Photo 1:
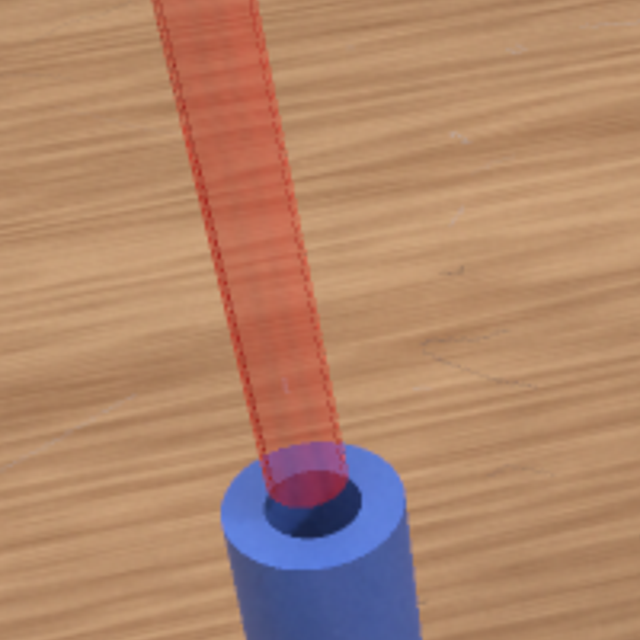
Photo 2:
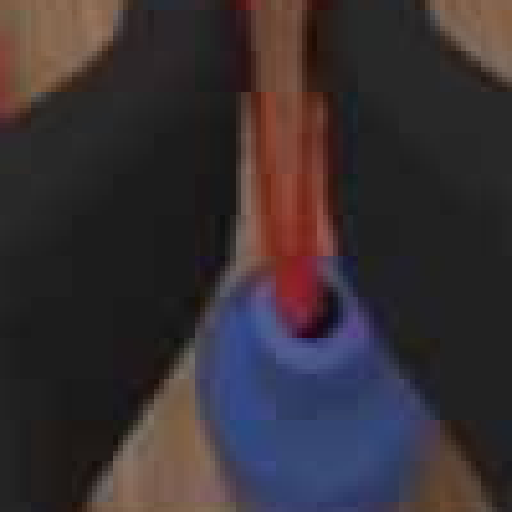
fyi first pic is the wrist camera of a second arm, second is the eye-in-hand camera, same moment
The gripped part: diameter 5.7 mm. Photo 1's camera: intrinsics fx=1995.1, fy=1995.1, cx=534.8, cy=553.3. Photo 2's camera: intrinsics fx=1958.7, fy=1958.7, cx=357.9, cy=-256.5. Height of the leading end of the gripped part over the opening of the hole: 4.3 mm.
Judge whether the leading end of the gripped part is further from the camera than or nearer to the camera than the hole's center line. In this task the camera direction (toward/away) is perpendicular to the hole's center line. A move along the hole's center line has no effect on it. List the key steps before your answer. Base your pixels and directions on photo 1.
Leading end at x=307, y=478, hole at x=313, y=503
Gap along the axis ≈ 4.3 mm
Pushed straight in, it lands at x=314, y=523
Its miss has a component of 19.6 px nearer to the camera
Scale that way ≈ 9.75 px/mm
Offset = 19.6 / 9.75 = 2.0 mm
Answer: nearer

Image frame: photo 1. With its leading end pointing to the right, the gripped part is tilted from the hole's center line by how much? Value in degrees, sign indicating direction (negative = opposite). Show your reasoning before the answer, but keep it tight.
Leading end at x=307, y=478
30 mm back along its center line: x=226, y=104
If it were straight, that would be at x=246, y=102
The difference has a component of 19.2 px to the left
At about 17.34 px/mm, that's 19.2 / 17.34 = 1.1 mm
Its rear end leans asin(1.1 / 30) = 2° that way, so its leading end points to the right
Answer: 2
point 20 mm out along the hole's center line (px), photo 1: x=276, y=278
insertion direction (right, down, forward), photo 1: [0.04, 0.70, 0.71]
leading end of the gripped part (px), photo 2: x=293, y=302
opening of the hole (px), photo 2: x=312, y=309
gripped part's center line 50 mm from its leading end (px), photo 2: x=285, y=163
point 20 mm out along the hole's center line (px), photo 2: x=311, y=270
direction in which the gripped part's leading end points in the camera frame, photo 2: [-0.02, 0.49, 0.87]
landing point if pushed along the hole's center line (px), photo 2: x=294, y=310

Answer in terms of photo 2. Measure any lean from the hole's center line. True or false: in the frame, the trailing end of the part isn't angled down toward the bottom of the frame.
True
